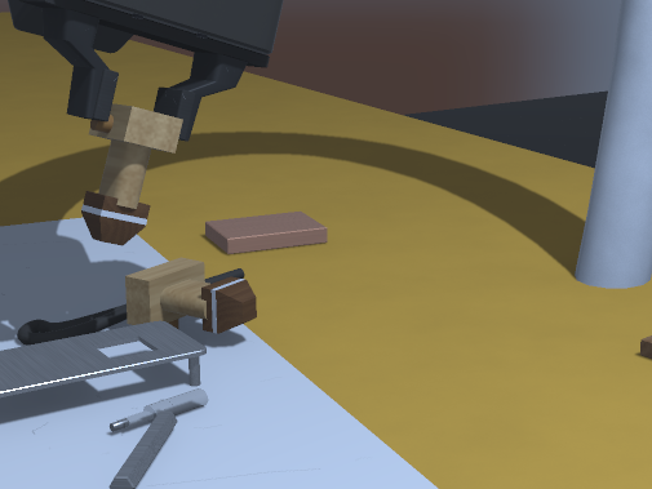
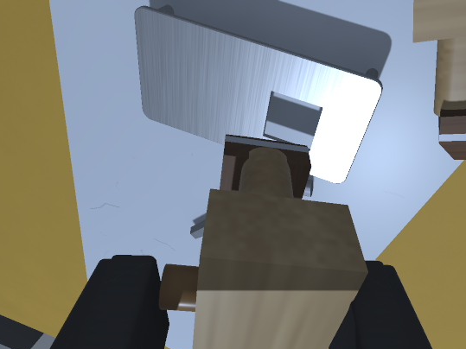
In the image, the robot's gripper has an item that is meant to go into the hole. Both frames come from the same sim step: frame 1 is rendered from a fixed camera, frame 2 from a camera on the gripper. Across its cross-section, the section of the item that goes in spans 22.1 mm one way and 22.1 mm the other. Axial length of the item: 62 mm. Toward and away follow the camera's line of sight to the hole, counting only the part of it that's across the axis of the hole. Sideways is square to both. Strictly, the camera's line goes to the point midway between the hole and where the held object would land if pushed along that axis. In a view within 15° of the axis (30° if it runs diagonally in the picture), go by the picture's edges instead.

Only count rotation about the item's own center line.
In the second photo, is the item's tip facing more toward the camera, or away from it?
Away

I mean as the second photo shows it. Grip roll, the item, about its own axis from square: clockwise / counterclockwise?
Clockwise
